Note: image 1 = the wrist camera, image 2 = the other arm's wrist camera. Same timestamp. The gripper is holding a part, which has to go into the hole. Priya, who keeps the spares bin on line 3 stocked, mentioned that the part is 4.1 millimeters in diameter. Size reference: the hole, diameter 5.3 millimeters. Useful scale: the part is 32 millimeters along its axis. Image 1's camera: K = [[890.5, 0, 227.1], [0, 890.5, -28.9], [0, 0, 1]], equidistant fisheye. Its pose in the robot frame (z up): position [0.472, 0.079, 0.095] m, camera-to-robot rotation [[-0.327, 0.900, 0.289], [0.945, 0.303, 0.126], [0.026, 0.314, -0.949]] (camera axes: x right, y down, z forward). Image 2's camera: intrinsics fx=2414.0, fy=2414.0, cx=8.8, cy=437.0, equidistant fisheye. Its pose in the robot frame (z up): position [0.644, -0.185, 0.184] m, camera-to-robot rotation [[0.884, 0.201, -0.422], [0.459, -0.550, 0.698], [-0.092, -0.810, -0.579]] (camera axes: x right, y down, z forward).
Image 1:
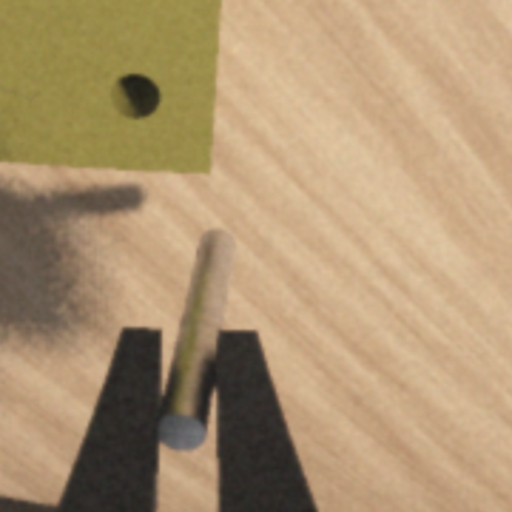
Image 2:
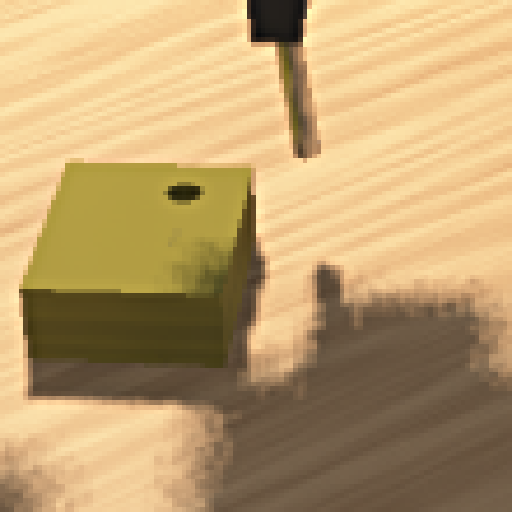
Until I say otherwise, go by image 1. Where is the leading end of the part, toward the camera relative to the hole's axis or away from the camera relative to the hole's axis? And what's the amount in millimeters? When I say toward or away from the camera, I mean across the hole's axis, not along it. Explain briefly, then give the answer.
Image 1: tip at (217, 244), hole at (135, 96)
Image 2: tip at (307, 151), hole at (183, 193)
Let g be the gap along the axis, d the offset away from image 1's camera, and s the offset to the right in image 1
s ≈ 9.5 mm
In image 1 it looks 14.9 mm out along the axis: 0.45 g + 0.89 d - 0.1 s = 14.9
In image 2 it looks 5.0 mm out along the axis: 0.87 g - 0.09 d + 0.49 s = 5.0
Solving: g = 2.1 mm, d = 16.7 mm
Final answer: away, 16.7 mm

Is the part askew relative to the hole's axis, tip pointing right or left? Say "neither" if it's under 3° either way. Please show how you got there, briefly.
Tip at (217, 244)
30 mm back along its center line: (183, 420)
If it were straight, that would be at (223, 448)
The difference has a component of 41.9 px left
At about 12.2 px/mm, that's 41.9 / 12.2 = 3.4 mm
Its rear end leans asin(3.4 / 30) = 7° that way, so its tip points right
Final answer: right

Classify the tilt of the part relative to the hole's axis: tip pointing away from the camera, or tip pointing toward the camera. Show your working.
If it were straight, the part would be seen about 36° from end-on
It's seen about 30° from end-on
Its rear end leans 36 - 30 = 6° toward the camera, so its tip points away from the camera
Final answer: away

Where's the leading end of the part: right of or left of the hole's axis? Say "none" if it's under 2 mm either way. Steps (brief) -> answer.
Tip at (217, 244), hole at (135, 96)
Gap along the axis ≈ 2.1 mm
Pushed straight in, it lands at (216, 233)
Its miss has a component of 88.0 px right
Scale that way ≈ 9.28 px/mm
Offset = 88.0 / 9.28 = 9.5 mm
Final answer: right
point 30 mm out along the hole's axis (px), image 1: (108, 274)
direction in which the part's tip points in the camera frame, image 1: [0.08, -0.21, 0.97]
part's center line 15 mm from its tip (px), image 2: (292, 65)
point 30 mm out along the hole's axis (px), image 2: (171, 4)
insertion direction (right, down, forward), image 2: [0.09, 0.81, 0.58]
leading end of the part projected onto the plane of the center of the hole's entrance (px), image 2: (307, 164)

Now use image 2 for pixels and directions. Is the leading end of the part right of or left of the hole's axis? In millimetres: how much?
right, 18.0 mm

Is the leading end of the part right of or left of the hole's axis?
right
